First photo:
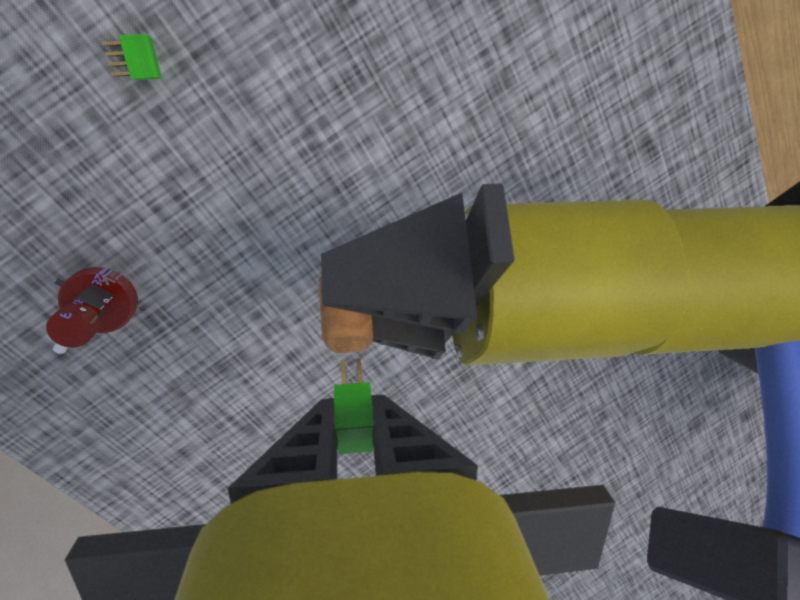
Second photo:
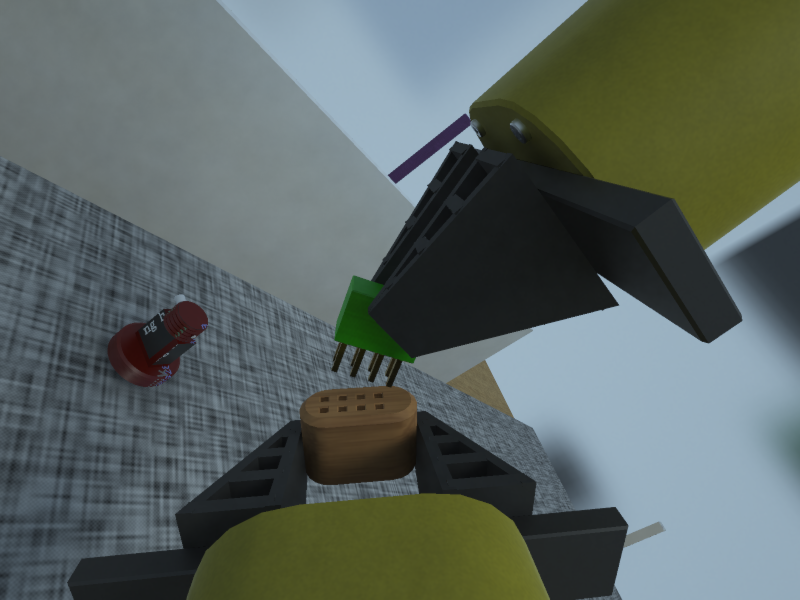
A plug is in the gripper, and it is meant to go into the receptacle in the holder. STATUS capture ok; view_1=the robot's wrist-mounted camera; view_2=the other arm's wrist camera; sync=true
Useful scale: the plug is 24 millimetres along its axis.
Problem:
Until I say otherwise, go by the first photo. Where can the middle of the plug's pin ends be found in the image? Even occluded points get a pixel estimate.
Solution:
(351, 371)
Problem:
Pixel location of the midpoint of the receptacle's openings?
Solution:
(350, 346)
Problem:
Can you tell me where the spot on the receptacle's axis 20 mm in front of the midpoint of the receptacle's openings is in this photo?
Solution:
(354, 404)
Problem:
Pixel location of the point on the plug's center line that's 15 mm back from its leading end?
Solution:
(353, 413)
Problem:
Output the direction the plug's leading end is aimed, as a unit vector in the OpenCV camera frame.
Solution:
[-0.11, -0.79, 0.60]
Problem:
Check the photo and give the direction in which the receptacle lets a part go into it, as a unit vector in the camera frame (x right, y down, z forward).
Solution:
[-0.10, -0.96, 0.28]
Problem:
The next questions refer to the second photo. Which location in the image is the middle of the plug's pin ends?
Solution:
(361, 372)
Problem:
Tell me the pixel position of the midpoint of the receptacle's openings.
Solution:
(351, 402)
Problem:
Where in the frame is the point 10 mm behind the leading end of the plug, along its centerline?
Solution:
(374, 341)
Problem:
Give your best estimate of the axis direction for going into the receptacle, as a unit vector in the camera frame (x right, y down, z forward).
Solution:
[0.00, 0.92, 0.39]
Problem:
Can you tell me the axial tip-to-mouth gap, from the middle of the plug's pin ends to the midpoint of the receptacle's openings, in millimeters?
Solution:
9.3
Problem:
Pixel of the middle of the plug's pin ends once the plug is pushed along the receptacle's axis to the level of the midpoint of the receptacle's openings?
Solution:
(362, 401)
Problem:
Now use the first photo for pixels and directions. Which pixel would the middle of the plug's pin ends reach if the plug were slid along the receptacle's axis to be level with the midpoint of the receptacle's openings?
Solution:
(349, 344)
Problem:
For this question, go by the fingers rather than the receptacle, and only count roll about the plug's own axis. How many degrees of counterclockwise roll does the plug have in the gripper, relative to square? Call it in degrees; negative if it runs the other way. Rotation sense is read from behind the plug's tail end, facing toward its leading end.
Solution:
0.0
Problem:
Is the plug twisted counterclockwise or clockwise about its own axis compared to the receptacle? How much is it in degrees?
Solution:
2.3° clockwise
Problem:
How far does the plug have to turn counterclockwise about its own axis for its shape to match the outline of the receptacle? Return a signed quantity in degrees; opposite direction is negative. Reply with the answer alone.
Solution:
2.3
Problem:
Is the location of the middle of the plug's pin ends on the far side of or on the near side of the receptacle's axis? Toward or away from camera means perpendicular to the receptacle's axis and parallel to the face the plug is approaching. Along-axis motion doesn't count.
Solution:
Near side
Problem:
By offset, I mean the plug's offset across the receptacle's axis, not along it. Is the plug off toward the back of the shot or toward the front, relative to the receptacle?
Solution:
Toward the front
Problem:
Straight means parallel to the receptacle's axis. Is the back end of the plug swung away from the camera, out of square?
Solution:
No
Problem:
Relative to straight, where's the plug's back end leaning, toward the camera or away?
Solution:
It's leaning toward the camera.
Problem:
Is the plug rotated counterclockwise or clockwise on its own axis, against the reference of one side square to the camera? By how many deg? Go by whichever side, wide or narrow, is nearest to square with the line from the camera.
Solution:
0.2° clockwise
